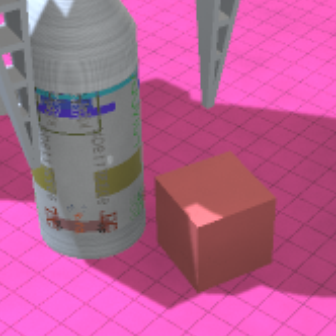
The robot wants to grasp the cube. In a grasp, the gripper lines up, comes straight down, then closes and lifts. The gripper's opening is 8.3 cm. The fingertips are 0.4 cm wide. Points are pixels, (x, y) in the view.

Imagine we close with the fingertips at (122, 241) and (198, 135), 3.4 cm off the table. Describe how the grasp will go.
It slips out as the fingers close.
